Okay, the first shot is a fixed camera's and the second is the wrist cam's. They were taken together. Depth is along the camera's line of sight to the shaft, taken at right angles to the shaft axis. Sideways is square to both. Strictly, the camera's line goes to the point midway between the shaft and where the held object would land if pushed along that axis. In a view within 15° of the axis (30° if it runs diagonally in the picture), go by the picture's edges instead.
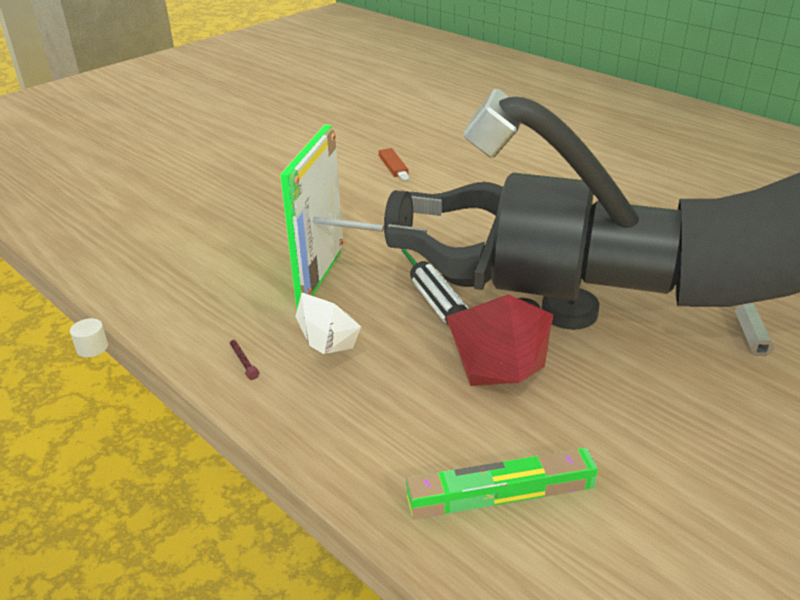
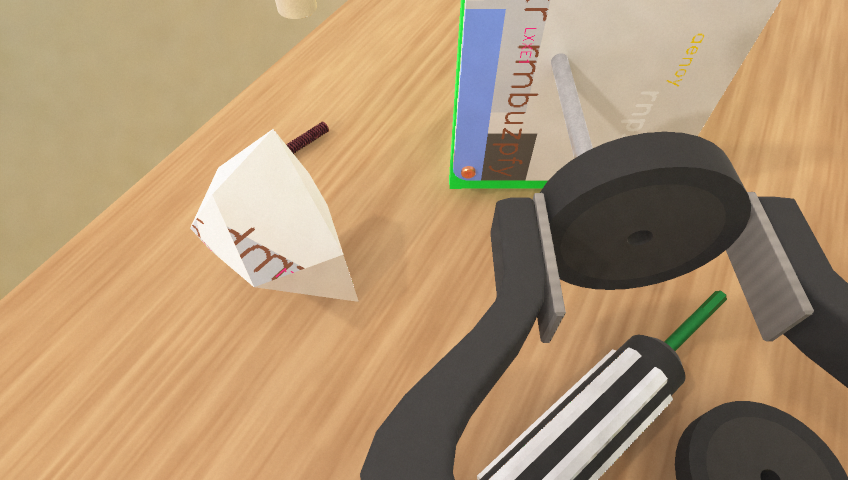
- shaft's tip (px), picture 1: (383,228)
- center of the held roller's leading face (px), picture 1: (392,219)
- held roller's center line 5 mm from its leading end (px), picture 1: (399,219)
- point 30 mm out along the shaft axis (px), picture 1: (425,233)
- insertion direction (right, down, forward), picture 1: [-0.96, -0.14, 0.24]
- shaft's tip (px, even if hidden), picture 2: (595,199)
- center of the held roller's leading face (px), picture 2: (627,201)
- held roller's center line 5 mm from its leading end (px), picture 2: (633,219)
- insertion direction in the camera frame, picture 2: [-0.01, -0.82, 0.57]
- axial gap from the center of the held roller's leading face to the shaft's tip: 5.6 mm
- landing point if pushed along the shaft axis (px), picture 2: (621,181)
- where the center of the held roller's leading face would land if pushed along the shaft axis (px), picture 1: (384,218)
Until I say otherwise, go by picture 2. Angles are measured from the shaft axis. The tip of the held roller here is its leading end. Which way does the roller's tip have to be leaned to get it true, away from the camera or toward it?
Toward
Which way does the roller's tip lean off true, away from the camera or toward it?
Away
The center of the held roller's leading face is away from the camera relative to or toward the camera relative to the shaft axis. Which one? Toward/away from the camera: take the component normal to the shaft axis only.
toward
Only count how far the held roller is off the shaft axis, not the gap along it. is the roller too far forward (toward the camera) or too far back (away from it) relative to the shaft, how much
too far forward, 3.7 mm
